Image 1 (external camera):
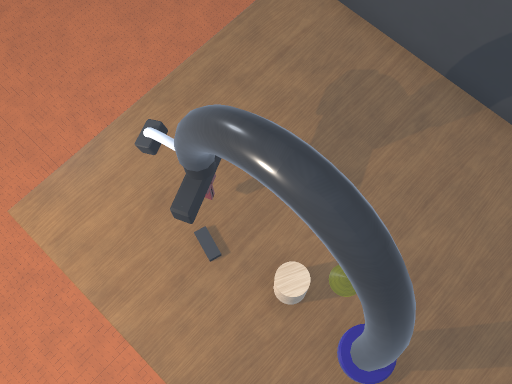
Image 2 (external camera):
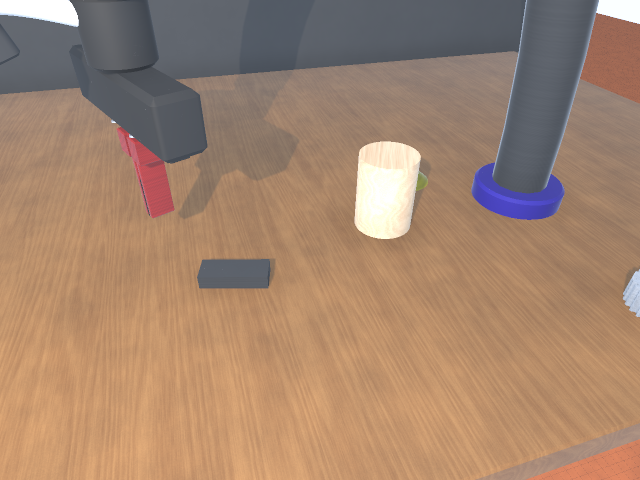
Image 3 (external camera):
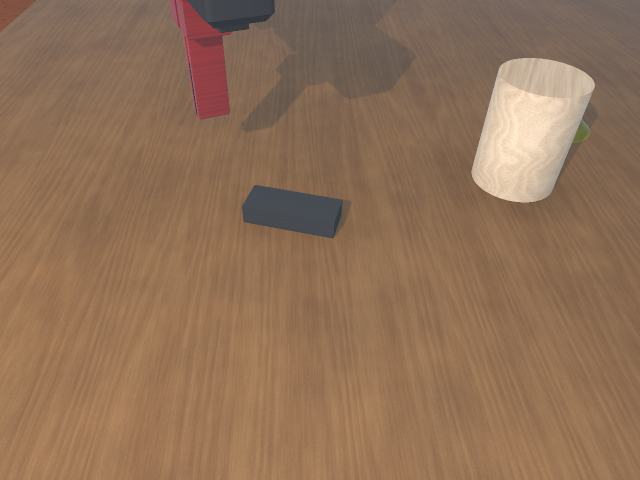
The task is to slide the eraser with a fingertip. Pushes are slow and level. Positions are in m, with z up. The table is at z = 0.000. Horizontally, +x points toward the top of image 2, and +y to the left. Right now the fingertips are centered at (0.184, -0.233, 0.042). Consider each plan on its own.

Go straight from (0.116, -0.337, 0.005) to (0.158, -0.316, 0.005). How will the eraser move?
It slides, and turns counterclockwise by about 35° (seen from above).

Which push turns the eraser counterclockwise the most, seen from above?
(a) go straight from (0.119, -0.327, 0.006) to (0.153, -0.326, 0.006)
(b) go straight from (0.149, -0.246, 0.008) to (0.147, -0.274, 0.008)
(a)

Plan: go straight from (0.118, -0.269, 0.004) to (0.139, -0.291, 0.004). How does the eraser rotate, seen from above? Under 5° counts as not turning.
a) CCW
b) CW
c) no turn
b

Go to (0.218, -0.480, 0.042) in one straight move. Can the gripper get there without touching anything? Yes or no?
No

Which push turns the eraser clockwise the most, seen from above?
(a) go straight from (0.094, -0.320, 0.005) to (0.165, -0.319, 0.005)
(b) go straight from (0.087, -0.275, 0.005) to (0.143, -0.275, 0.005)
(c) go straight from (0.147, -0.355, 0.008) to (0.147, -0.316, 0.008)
(b)

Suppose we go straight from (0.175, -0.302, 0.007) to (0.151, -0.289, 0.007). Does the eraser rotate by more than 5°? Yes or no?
Yes

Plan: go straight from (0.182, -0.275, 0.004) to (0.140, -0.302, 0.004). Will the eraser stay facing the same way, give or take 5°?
No.

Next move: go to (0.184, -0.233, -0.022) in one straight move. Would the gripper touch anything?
Yes.
